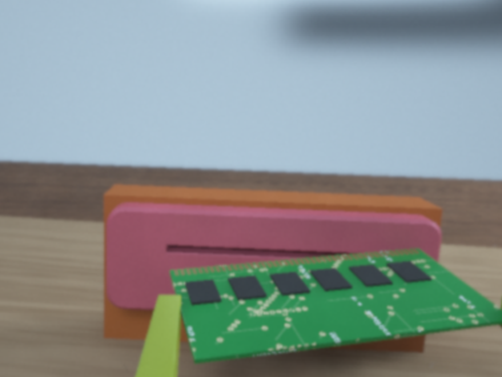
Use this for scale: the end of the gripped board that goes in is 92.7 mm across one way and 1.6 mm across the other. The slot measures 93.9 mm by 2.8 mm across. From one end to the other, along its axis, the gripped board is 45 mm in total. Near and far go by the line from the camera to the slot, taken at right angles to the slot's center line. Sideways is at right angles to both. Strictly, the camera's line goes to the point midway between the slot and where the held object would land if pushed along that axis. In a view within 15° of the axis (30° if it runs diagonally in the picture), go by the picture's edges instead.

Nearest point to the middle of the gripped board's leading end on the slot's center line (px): (296,264)
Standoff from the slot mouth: 10 mm
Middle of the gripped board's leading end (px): (300,260)
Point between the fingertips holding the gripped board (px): (340,310)
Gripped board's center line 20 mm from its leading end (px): (325,290)
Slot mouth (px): (291,254)

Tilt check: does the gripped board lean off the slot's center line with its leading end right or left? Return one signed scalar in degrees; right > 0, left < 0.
-7

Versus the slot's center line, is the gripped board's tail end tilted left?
No
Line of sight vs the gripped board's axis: 37 deg
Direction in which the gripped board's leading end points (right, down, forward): [-0.20, -0.32, 0.93]

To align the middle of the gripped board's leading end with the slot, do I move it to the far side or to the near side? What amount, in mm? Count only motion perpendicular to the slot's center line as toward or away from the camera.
1 mm to the far side

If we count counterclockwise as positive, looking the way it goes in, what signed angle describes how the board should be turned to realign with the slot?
-2°

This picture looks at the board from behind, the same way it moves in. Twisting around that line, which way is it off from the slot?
Counterclockwise.

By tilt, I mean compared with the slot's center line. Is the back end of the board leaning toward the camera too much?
No

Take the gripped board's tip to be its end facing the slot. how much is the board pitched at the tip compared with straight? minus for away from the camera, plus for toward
+14°
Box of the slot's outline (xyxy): [169, 245, 415, 263]
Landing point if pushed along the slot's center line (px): (295,250)
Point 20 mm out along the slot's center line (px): (302,274)
